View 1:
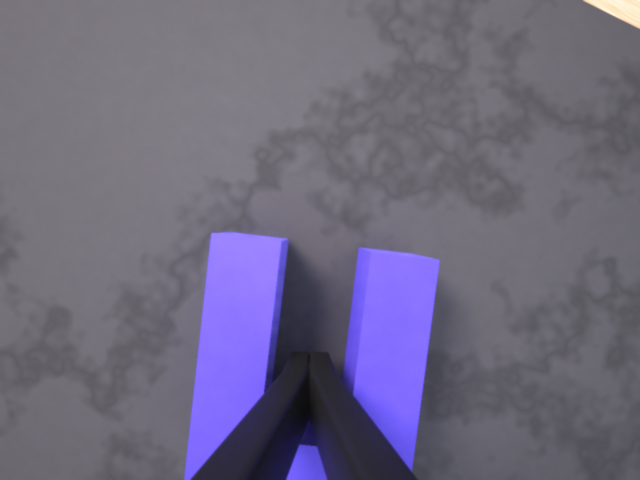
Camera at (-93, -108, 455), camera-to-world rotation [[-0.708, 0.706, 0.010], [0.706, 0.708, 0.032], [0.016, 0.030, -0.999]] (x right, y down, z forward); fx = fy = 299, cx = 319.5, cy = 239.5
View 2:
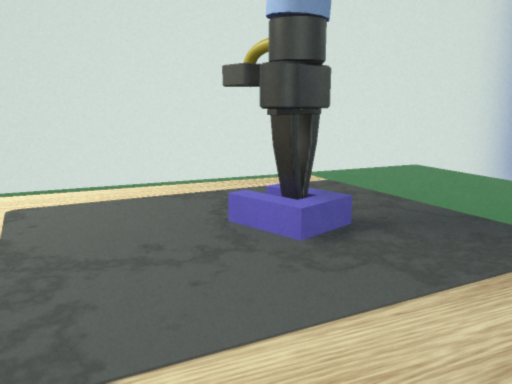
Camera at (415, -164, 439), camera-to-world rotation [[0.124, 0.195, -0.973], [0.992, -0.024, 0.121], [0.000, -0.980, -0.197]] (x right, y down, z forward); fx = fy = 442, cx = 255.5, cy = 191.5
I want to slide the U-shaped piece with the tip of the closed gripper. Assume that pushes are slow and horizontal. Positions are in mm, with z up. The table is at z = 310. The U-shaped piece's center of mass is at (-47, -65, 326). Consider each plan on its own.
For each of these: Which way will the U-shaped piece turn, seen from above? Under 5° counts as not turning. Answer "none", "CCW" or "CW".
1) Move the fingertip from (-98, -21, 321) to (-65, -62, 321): CCW
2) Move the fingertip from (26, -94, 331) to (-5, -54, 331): CCW
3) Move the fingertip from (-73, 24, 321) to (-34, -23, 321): CW
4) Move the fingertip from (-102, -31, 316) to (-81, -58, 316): CCW
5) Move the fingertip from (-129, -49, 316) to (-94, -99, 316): CCW
